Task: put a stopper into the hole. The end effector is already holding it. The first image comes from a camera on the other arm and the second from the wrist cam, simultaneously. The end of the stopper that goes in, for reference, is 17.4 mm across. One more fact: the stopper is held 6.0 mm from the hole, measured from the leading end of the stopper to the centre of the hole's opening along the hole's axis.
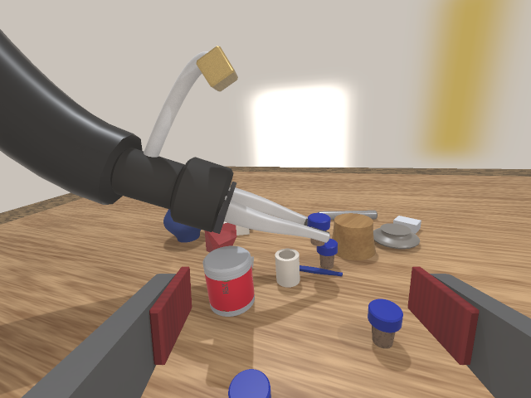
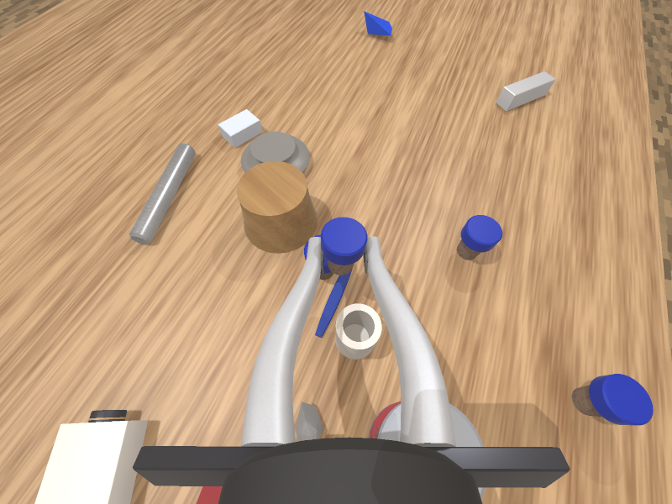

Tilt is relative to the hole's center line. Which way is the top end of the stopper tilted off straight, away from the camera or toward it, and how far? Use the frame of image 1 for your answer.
Toward the camera, 2 degrees
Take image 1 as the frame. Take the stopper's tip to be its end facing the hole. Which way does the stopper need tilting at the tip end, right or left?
Right
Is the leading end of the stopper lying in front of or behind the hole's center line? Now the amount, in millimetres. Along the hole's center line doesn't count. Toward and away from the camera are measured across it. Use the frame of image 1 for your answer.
Behind, 15.7 mm
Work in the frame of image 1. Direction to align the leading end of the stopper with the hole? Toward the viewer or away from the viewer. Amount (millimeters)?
Toward, 15.7 mm
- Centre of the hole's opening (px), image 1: (286, 254)
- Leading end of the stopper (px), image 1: (317, 242)
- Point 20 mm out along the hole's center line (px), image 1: (286, 238)
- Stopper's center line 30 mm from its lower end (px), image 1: (319, 218)
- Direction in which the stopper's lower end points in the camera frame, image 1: [0.03, 0.93, 0.36]
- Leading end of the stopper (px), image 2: (340, 263)
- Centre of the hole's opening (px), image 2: (358, 325)
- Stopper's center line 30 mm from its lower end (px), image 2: (344, 236)
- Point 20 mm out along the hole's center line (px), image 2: (361, 315)
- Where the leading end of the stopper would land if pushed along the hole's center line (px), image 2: (340, 268)
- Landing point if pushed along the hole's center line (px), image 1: (317, 247)
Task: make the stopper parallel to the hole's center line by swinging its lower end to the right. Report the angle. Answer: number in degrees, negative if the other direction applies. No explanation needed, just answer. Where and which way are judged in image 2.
2
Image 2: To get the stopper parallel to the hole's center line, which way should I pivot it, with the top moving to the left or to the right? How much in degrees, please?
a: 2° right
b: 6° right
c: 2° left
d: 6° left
c
